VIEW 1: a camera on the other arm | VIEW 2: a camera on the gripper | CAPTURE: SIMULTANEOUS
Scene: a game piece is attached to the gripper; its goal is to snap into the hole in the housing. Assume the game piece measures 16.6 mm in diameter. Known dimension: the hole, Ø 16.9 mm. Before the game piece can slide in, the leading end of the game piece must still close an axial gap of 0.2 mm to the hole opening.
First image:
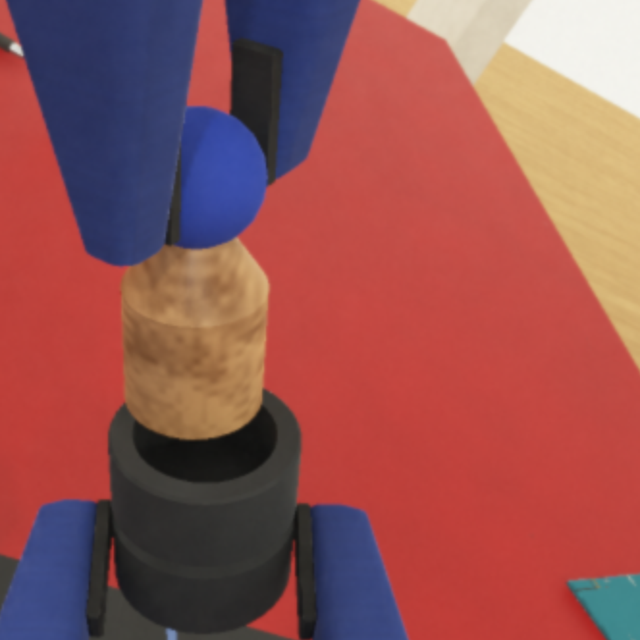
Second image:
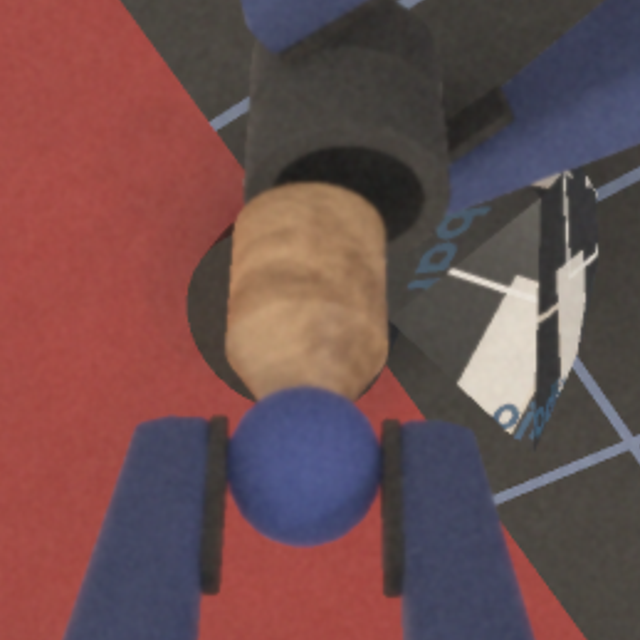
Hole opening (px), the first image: (205, 431)
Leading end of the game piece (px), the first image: (193, 396)
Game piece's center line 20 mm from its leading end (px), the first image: (195, 255)
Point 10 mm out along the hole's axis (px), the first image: (206, 363)
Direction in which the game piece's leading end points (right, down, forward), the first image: [-0.03, 0.82, 0.57]
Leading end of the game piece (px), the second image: (309, 231)
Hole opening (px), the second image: (347, 200)
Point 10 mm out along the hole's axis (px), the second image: (347, 272)
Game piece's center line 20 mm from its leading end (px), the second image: (306, 382)
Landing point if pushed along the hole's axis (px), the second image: (309, 230)
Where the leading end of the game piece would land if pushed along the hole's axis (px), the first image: (193, 397)
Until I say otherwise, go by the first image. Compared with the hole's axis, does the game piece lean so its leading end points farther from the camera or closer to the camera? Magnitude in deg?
0°
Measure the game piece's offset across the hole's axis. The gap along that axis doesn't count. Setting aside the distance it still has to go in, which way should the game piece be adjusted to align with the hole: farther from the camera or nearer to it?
Nearer
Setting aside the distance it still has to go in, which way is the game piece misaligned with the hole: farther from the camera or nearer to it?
Farther
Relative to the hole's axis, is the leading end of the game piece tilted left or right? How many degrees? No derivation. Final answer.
0°
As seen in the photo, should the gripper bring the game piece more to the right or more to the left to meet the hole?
It should bring it more to the right.
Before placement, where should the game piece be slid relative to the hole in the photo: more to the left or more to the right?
It should be slid more to the right.
